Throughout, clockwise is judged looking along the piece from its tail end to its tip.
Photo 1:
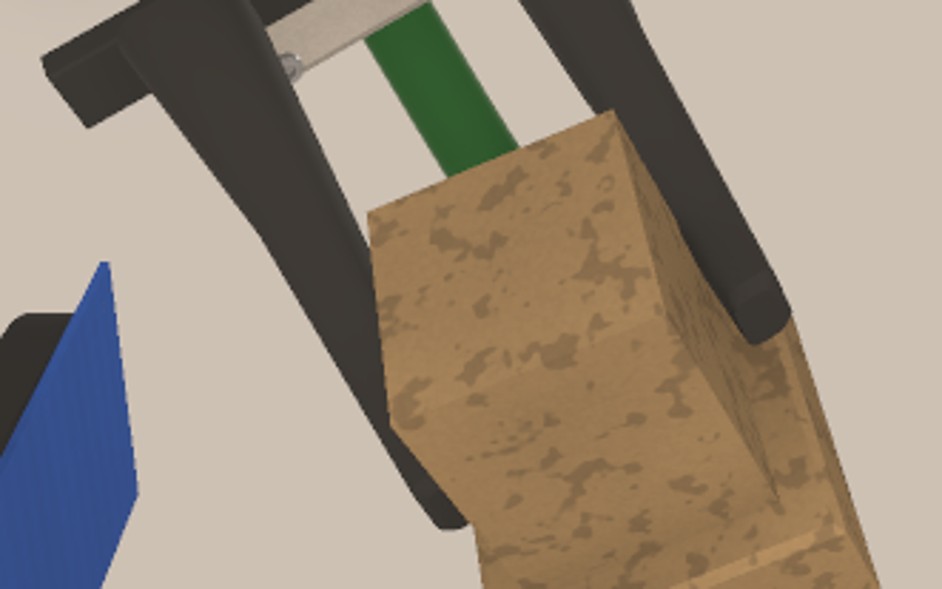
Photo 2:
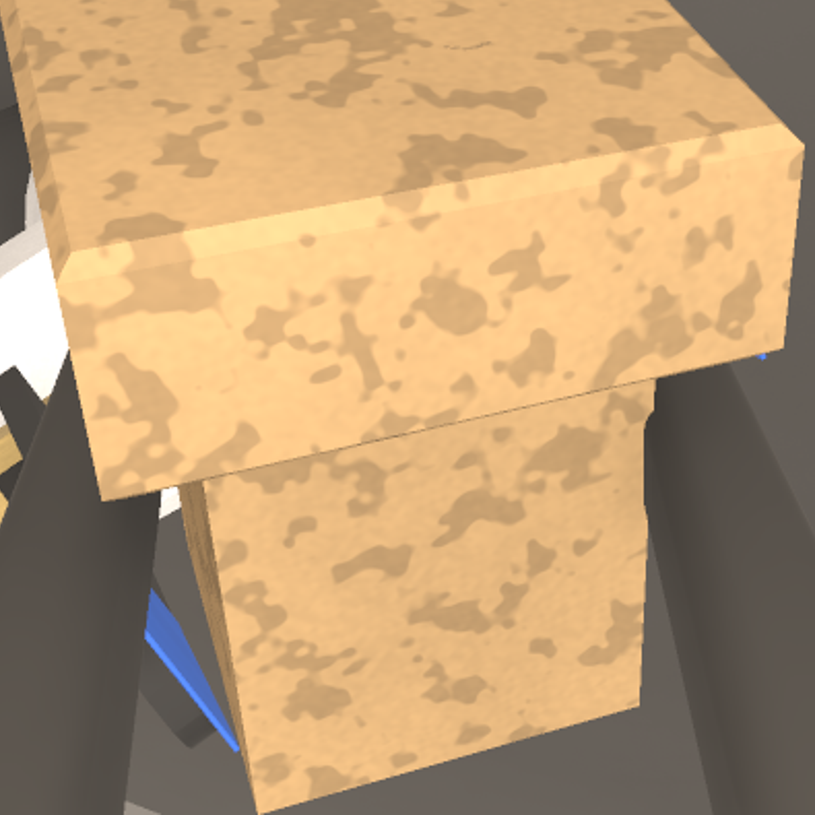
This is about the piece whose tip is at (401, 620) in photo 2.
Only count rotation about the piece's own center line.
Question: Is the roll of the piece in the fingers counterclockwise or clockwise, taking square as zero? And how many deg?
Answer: counterclockwise, 14°
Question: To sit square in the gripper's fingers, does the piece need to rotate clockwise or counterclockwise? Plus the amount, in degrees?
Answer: clockwise, 14°
